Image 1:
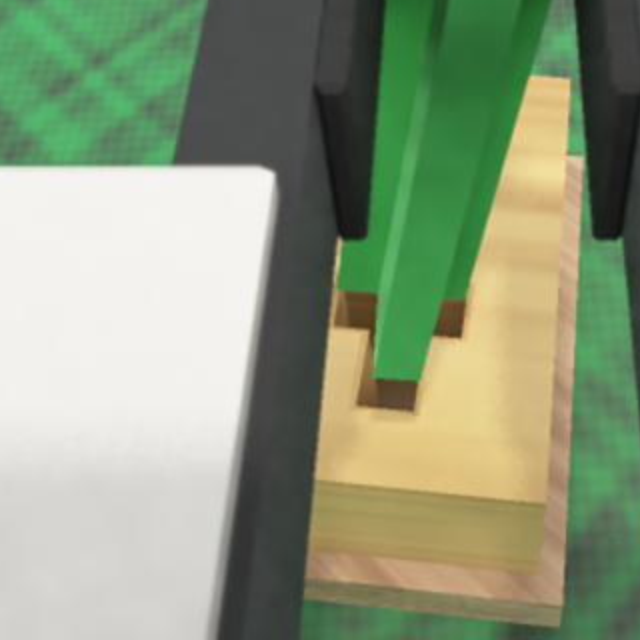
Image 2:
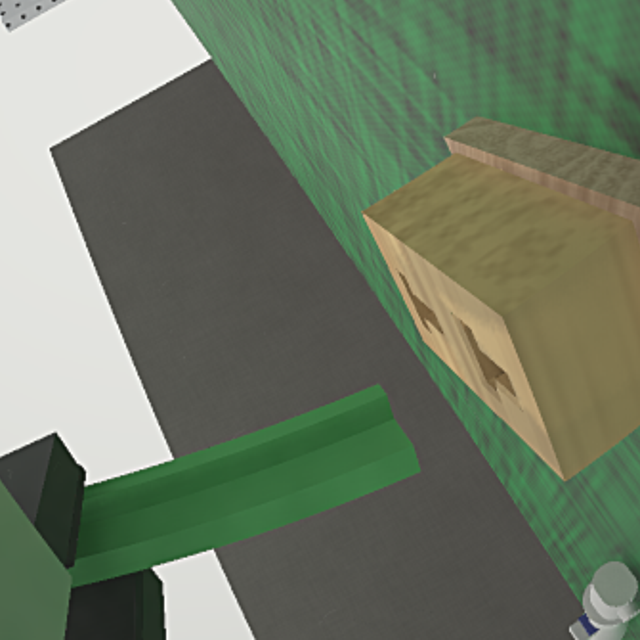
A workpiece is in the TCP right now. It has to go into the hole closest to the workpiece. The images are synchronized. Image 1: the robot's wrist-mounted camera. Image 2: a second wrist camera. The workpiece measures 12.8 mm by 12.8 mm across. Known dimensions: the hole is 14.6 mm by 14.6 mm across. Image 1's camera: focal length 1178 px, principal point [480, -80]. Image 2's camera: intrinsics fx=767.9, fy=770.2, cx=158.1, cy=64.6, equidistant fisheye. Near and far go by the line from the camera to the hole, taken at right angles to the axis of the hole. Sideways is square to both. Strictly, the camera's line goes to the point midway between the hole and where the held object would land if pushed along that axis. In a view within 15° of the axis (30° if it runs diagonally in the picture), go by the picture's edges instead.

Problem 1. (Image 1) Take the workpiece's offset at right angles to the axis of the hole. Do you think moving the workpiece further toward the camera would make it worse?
Yes

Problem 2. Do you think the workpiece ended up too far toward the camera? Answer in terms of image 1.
Yes

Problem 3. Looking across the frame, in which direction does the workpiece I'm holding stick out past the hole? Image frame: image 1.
To the right.

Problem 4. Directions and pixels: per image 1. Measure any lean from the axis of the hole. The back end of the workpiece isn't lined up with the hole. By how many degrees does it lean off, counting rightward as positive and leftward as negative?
+9°

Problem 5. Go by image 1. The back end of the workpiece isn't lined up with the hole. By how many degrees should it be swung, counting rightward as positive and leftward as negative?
-9°

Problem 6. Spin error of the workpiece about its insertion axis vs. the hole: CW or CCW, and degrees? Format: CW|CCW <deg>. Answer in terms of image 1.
CCW 6

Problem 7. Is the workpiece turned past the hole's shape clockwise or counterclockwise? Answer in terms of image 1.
counterclockwise
